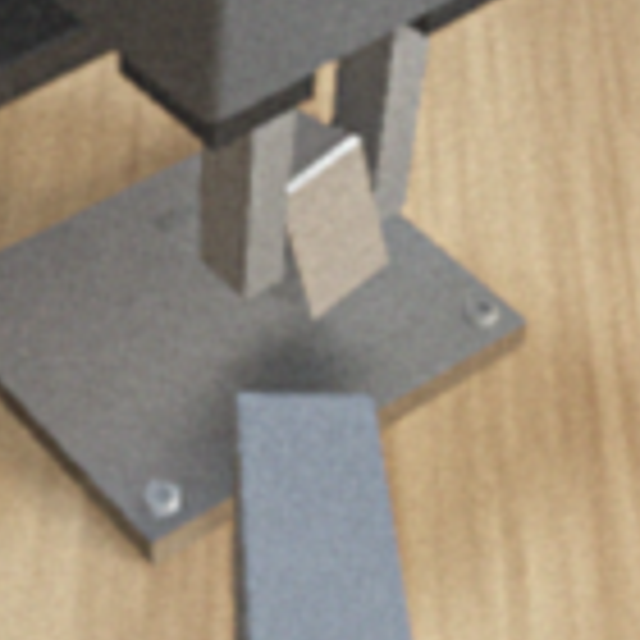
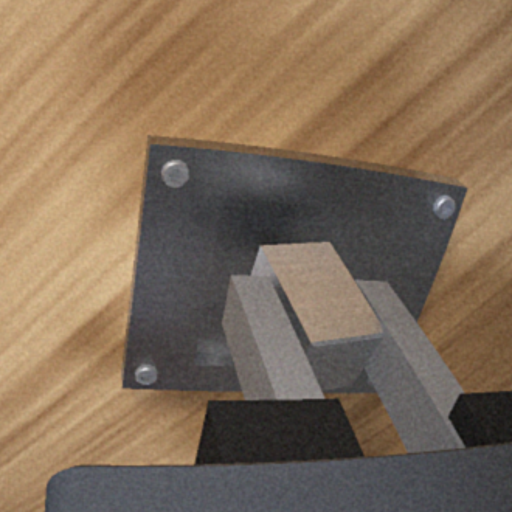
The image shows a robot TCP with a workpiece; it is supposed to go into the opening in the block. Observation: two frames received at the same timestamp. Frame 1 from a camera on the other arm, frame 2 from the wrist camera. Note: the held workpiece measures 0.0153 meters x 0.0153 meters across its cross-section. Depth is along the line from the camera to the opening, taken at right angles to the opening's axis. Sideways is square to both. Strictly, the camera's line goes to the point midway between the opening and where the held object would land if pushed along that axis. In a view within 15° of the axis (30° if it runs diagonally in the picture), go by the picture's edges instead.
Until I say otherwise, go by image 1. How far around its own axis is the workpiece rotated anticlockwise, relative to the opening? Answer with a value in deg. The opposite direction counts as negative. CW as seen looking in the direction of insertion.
+2
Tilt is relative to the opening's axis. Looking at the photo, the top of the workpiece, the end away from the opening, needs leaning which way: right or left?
right
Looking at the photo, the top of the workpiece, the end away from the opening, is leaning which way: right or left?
left
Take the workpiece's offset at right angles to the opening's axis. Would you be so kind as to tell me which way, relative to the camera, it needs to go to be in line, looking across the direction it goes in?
Away from the camera
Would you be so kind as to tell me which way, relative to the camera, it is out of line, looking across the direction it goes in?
Toward the camera
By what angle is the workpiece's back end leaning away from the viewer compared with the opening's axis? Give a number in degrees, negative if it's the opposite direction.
+3
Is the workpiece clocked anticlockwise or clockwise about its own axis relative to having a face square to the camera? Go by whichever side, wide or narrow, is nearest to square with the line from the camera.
Anticlockwise
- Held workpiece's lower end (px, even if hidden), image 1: [318, 273]
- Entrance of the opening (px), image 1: [227, 230]
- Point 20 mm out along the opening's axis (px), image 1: [231, 135]
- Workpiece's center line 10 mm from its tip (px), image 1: [305, 223]
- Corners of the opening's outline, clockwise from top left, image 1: [148, 221], [237, 176], [307, 238], [217, 286]
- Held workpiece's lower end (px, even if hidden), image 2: [284, 270]
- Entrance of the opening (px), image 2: [237, 336]
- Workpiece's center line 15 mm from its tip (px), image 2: [314, 327]
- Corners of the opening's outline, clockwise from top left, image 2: [206, 301], [283, 305], [265, 367], [193, 364]
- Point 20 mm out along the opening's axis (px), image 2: [256, 393]
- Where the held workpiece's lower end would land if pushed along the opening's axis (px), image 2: [269, 244]
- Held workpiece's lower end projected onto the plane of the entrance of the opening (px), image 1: [313, 324]
